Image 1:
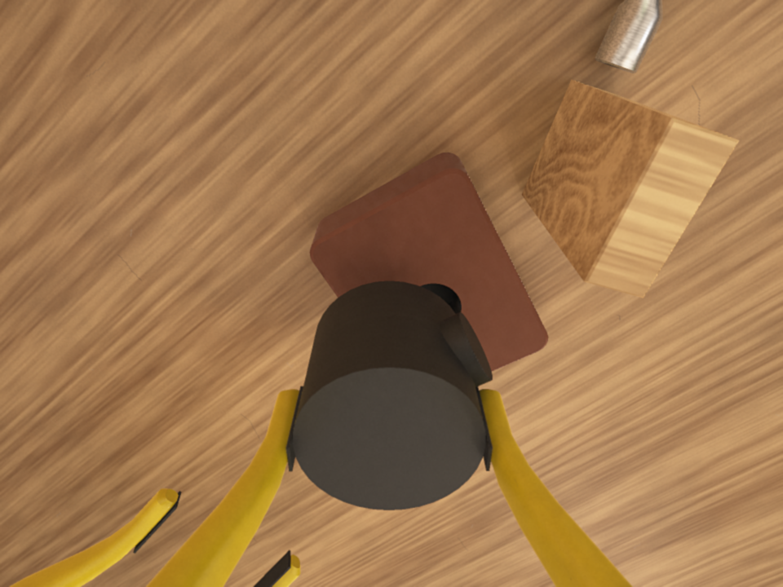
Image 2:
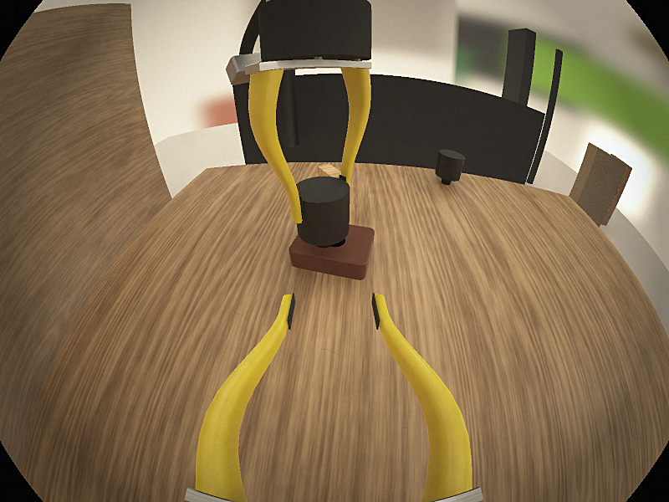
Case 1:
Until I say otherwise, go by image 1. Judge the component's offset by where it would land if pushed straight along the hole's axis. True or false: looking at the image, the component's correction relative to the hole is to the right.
True
